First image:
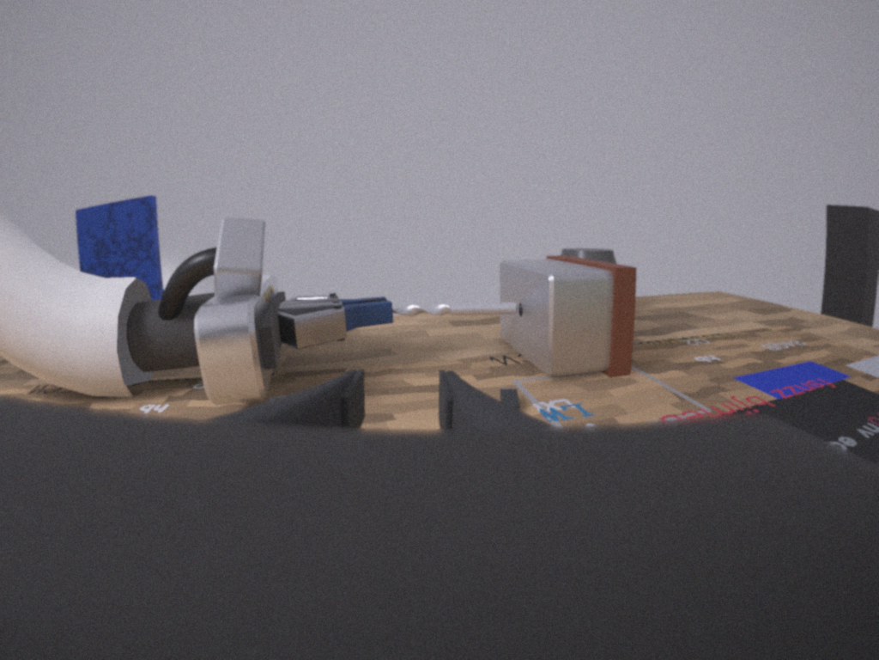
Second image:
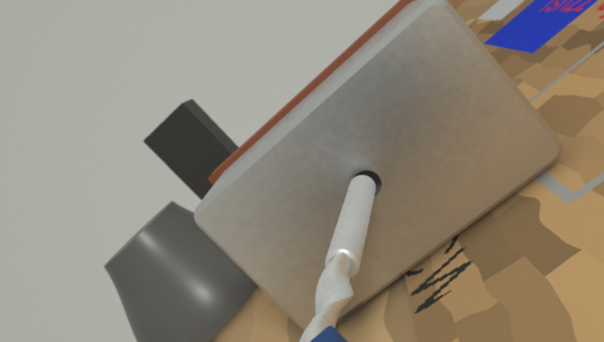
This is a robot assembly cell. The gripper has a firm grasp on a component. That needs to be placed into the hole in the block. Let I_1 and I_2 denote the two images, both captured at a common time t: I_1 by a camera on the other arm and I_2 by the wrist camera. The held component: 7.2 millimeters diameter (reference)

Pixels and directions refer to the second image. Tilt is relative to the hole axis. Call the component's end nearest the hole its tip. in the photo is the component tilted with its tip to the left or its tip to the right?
right
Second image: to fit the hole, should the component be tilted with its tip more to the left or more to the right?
left
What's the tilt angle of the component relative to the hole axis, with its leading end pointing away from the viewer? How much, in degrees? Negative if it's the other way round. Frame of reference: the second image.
-5
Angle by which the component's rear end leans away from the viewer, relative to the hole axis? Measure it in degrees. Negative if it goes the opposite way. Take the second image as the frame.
5
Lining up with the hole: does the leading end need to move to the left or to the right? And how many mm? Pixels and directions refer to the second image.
1.0 mm right
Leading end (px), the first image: [516, 308]
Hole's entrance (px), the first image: [520, 310]
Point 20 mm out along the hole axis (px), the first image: [488, 311]
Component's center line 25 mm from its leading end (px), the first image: [475, 309]
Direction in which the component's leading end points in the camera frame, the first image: [1.00, -0.02, -0.03]
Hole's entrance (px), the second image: [366, 184]
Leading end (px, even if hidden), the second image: [362, 186]
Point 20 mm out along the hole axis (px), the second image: [369, 210]
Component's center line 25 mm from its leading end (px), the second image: [351, 230]
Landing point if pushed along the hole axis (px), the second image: [362, 183]
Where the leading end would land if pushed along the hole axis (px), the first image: [520, 308]
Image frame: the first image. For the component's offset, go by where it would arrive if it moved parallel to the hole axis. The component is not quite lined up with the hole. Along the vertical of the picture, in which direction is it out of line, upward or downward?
Upward
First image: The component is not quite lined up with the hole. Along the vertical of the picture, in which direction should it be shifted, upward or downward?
Downward
